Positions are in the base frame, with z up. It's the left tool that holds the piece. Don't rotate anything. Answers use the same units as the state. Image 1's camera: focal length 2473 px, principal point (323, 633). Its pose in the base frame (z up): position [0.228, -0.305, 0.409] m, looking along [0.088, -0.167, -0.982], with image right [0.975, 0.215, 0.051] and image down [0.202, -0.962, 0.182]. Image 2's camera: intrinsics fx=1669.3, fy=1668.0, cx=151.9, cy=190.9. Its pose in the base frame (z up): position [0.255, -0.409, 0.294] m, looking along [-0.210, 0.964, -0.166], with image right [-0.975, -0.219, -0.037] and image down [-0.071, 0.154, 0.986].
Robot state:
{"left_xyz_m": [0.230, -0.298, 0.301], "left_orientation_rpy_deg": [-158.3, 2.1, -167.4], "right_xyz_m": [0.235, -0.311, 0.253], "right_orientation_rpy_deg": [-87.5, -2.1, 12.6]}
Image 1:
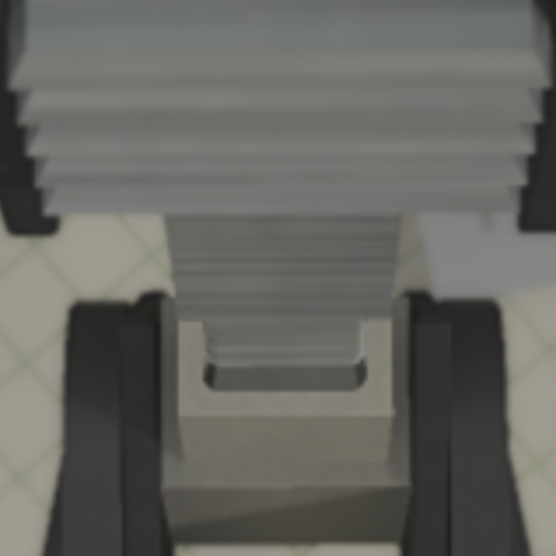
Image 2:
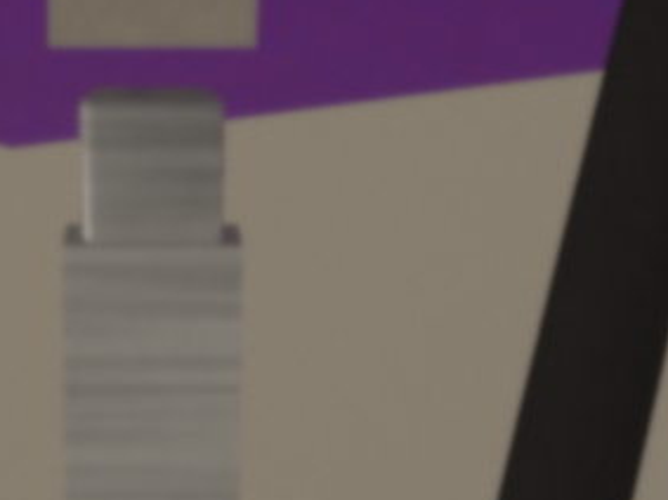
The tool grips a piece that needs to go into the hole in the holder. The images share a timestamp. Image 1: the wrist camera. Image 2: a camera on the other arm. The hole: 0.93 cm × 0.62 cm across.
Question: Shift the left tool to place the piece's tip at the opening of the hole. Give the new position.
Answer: [0.230, -0.299, 0.298]
